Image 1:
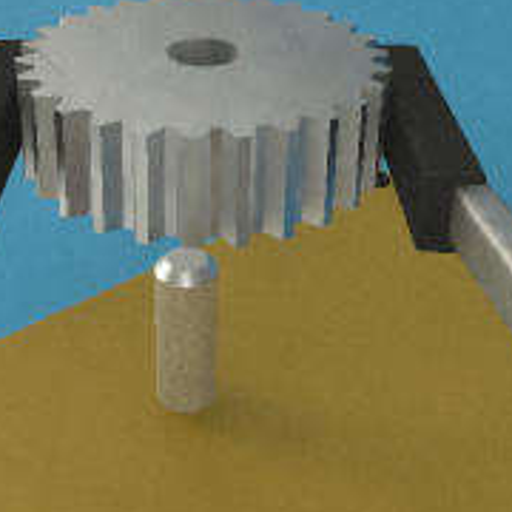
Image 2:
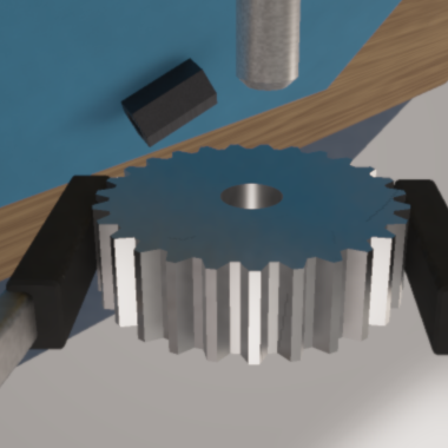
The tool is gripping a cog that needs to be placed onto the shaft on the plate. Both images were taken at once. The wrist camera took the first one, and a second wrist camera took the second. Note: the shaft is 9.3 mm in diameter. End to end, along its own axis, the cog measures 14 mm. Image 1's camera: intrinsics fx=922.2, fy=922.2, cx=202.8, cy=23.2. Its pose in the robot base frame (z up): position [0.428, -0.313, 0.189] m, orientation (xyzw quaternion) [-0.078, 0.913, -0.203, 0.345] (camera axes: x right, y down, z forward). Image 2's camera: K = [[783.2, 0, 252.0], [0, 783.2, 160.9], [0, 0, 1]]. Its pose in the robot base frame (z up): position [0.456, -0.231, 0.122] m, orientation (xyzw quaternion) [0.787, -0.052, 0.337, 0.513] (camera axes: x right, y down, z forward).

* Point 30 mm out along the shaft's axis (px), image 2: (264, 264)
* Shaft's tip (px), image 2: (266, 85)
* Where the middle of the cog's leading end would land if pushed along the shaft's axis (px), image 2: (252, 84)
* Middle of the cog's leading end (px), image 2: (251, 195)

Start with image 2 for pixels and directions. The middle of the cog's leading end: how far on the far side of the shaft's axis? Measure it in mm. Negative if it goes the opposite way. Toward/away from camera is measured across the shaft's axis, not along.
0.5
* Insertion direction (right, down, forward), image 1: [-0.01, 0.94, 0.35]
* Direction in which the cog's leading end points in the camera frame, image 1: [-0.01, 0.94, 0.35]
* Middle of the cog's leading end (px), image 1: (202, 145)
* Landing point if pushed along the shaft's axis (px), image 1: (201, 256)
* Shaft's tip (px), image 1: (186, 258)
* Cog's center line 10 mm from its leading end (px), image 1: (202, 80)
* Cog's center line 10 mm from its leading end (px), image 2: (251, 252)

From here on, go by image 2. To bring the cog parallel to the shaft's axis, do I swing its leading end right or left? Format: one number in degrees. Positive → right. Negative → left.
0

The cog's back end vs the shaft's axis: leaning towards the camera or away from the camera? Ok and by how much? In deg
0°
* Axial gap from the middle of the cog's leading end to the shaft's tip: 18.2 mm
